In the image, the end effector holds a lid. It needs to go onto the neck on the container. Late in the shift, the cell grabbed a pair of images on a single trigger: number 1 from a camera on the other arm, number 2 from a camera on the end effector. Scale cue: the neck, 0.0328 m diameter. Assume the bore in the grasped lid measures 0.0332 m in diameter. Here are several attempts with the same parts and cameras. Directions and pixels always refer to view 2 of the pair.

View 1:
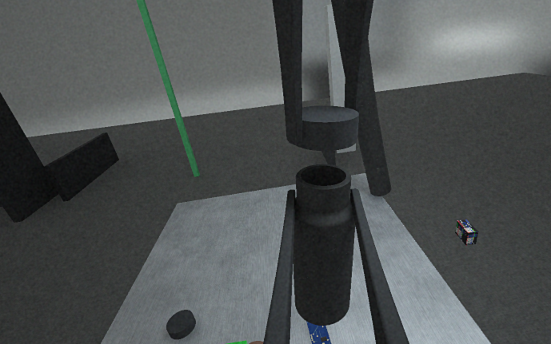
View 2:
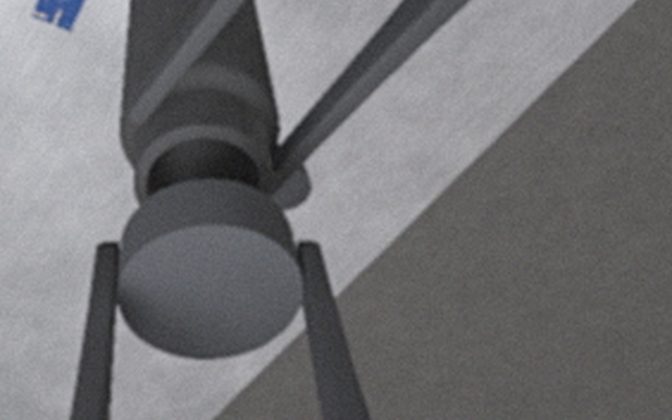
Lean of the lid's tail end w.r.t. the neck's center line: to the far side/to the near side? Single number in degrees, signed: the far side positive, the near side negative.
0.0
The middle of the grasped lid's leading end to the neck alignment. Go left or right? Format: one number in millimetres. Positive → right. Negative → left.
0
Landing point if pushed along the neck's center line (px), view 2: [203, 185]
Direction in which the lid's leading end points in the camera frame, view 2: [-0.04, -0.61, 0.79]

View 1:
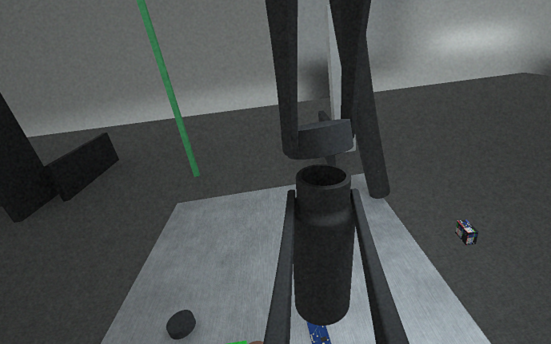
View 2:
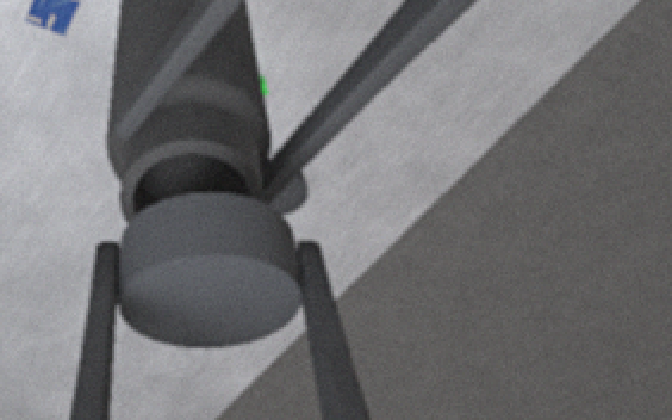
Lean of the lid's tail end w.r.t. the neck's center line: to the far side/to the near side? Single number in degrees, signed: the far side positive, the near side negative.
14.6
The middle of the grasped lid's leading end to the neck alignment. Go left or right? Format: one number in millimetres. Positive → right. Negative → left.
-3
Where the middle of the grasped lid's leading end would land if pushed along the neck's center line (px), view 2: [204, 199]
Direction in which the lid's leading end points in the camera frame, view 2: [-0.03, -0.79, 0.61]

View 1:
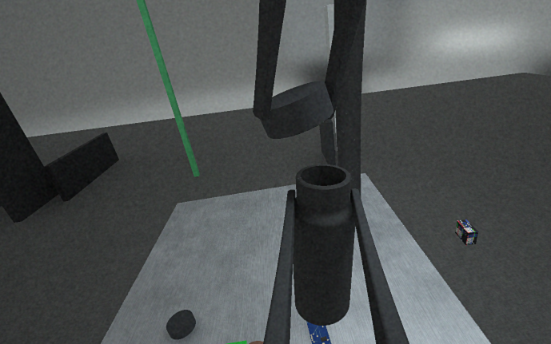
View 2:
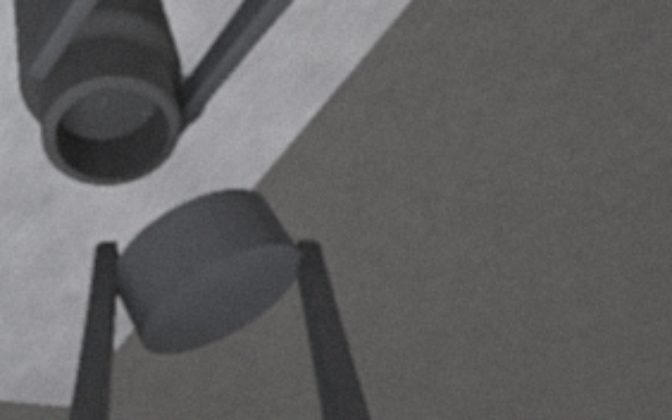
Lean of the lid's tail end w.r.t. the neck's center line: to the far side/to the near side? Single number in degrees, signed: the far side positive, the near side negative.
13.7
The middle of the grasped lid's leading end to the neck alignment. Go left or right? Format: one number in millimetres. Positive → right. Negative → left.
-12
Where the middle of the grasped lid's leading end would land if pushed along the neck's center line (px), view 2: [165, 145]
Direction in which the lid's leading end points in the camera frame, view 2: [-0.45, -0.75, 0.48]

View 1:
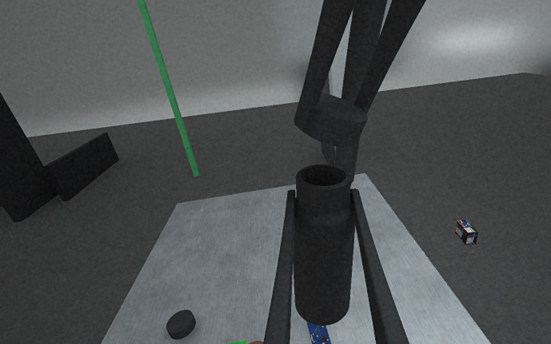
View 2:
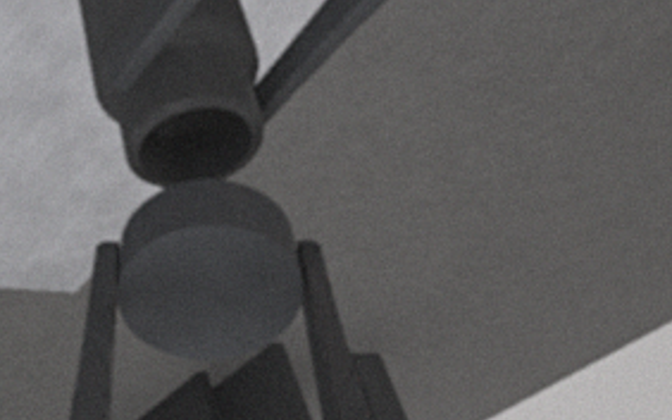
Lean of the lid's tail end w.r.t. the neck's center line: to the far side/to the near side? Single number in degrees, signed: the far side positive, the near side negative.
-18.1
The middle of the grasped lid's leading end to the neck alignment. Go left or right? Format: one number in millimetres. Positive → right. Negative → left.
3
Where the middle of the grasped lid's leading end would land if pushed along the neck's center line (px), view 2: [183, 152]
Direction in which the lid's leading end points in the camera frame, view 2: [-0.04, -0.61, 0.79]

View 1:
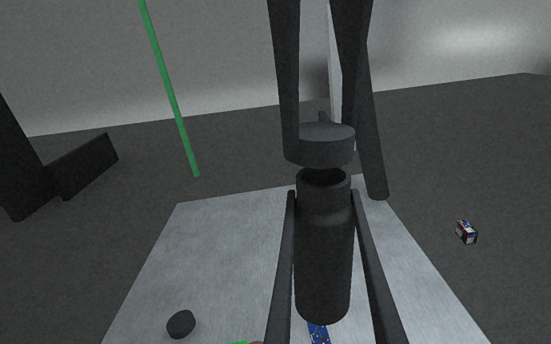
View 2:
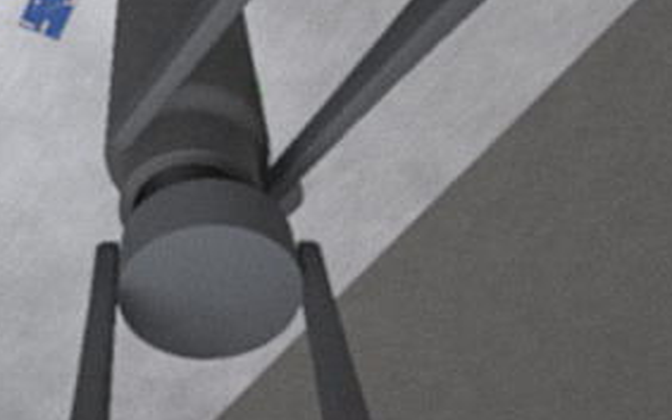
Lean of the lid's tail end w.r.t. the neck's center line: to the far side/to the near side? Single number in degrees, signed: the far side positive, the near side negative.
0.0
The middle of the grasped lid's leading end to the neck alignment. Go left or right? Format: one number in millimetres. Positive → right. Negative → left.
-3
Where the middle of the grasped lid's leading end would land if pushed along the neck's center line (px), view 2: [204, 209]
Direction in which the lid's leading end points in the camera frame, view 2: [-0.04, -0.61, 0.79]
